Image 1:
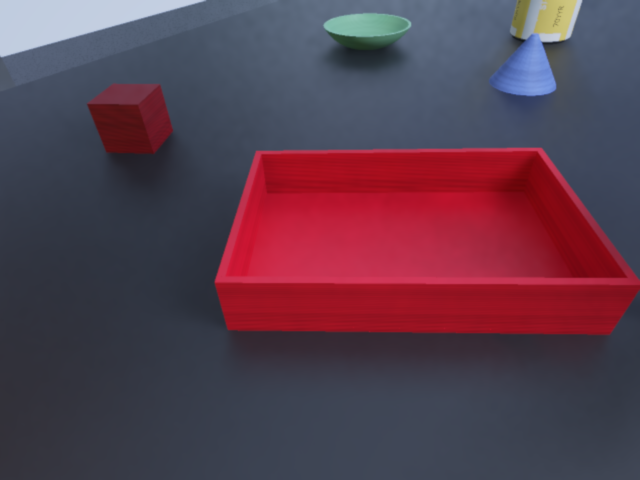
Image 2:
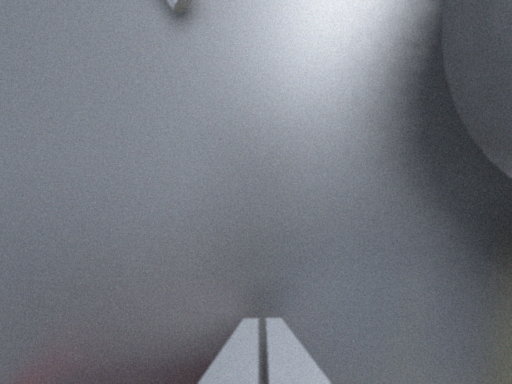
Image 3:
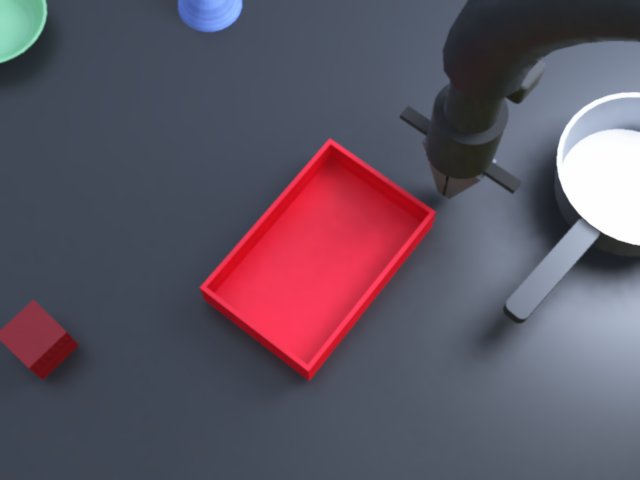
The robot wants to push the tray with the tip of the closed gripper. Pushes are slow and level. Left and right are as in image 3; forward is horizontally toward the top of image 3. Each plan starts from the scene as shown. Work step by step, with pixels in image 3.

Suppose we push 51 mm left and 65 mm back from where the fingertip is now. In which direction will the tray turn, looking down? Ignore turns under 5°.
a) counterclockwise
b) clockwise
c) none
Center of mass: [319, 258]
Path: [447, 190] to [394, 256]
Looking along the push, its line passes 52 mm left of the center of mass.
Pushing on the left turns it clockwise.
Answer: b

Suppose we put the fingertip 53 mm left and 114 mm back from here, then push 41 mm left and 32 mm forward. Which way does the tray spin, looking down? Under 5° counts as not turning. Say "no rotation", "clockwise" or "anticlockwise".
Center of mass: [319, 258]
Path: [394, 307] to [348, 273]
Looking along the push, its line passes 4 mm right of the center of mass.
That leaves almost no lever to turn it.
Answer: no rotation

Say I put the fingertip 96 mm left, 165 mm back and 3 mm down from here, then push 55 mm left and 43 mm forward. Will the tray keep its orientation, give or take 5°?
Center of mass: [319, 258]
Path: [346, 364] to [283, 317]
Looking along the push, its line passes 62 mm left of the center of mass.
Pushing on the left turns it clockwise.
Answer: No.
